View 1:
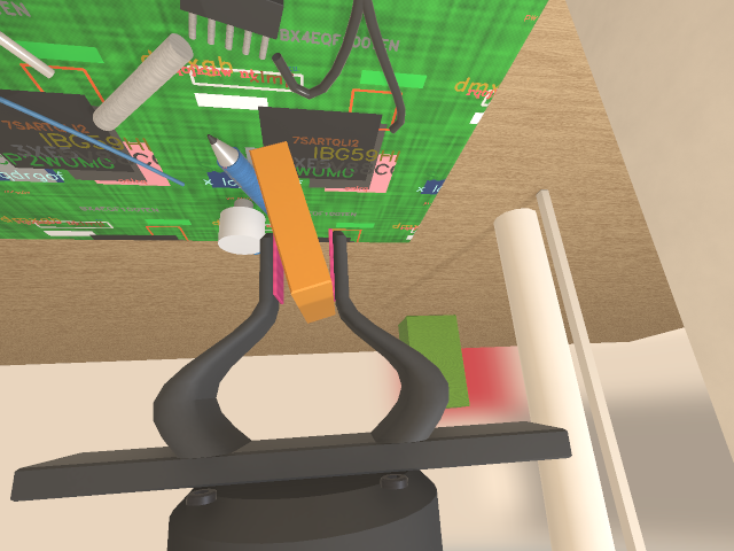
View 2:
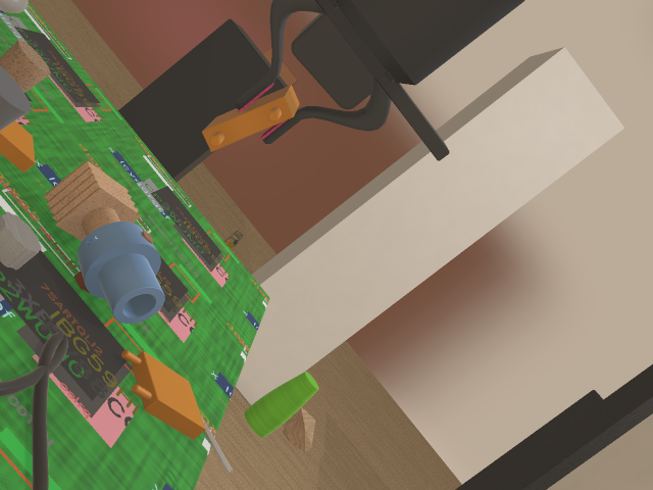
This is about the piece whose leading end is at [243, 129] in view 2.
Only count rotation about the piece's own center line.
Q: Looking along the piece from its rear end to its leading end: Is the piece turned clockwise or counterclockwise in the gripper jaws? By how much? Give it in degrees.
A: 15.1° counterclockwise
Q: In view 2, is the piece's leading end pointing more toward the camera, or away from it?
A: Toward
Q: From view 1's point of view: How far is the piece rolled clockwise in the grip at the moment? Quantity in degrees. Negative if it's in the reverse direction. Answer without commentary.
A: -15.1
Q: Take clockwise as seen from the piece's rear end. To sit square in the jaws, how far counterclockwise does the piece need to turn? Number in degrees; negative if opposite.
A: -15.1
